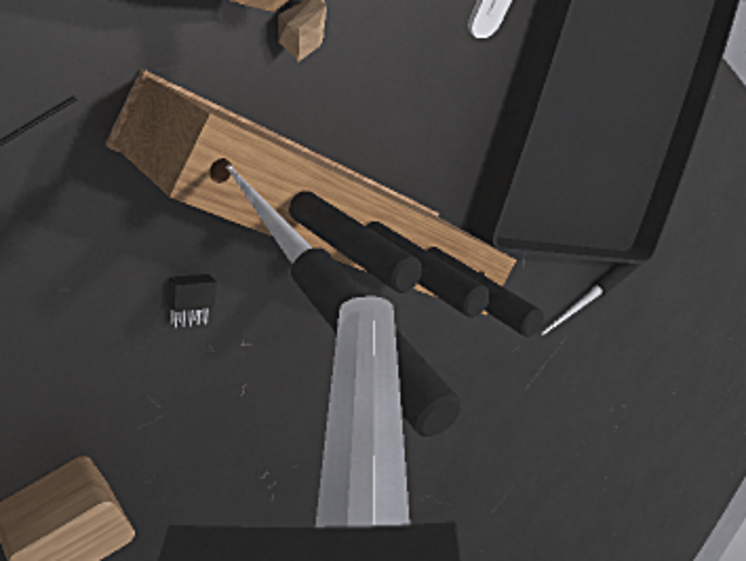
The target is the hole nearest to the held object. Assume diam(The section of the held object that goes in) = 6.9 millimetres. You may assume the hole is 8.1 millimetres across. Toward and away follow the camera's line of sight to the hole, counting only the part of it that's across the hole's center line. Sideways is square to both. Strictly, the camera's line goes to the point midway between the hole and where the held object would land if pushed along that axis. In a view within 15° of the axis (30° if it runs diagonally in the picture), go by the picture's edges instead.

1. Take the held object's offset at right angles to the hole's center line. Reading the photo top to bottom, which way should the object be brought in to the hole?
Toward the bottom
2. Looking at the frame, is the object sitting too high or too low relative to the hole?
Too high
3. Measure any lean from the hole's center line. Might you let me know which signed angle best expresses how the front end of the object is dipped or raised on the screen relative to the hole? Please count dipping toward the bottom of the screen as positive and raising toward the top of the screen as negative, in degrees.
-8.8°
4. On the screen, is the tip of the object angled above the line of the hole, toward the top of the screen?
Yes
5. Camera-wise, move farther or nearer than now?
Farther
